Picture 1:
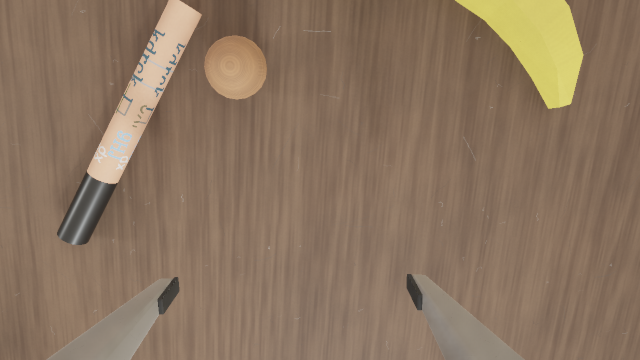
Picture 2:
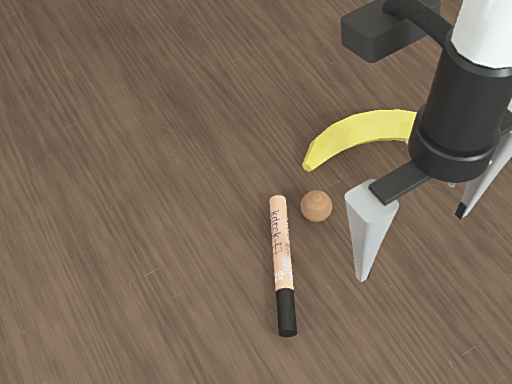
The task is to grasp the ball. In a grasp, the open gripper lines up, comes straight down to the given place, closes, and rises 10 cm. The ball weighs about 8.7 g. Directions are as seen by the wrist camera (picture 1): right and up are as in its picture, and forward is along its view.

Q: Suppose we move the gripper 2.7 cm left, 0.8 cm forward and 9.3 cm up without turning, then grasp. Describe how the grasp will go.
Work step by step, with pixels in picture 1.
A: Open fingertips: (129, 83) and (347, 81)
Their height above the table: 2.4 cm
Way in: clear.
The fingers overlap it by 0.6 cm from their tips.
They meet a corner or a slope.
That's too steep for friction to hold.
Answer: It slips out of the fingers as they lift.
